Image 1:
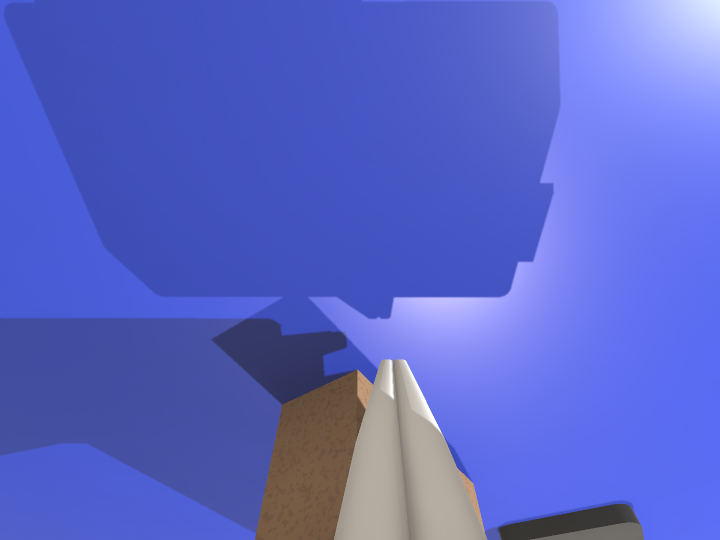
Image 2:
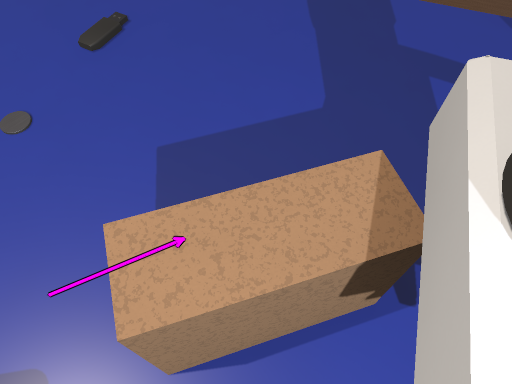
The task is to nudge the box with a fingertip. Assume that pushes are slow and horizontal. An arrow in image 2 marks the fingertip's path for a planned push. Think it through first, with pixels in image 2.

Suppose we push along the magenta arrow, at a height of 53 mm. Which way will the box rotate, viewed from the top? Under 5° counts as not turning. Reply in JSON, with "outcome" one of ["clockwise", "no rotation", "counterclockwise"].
Center of mass: (266, 272)
Path: (49, 294) to (183, 239)
Looking along the push, its line passes 23 mm left of the center of mass.
Pushing on the left turns it clockwise.
Answer: {"outcome": "clockwise"}
